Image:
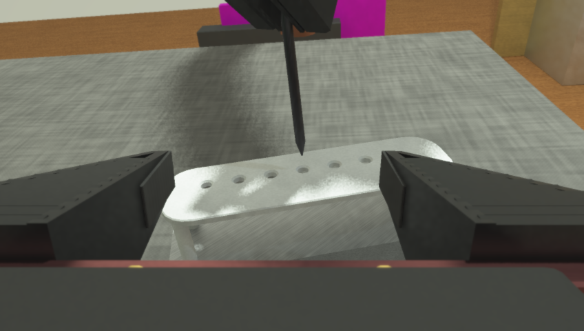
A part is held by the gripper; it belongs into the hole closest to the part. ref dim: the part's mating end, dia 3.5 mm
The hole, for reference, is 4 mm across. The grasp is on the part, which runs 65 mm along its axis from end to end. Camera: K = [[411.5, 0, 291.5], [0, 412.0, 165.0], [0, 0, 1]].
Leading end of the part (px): [302, 155]
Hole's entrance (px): [303, 169]
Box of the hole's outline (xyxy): [297, 166, 308, 172]
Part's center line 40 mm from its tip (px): [288, 36]
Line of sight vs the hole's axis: 56 deg
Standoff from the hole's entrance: 6 mm
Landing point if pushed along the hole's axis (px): [303, 169]
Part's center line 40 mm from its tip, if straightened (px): [293, 40]
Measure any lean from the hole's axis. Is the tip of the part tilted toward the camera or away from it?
toward
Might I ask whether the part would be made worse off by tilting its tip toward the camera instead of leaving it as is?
Yes
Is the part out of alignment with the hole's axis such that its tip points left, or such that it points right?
Right
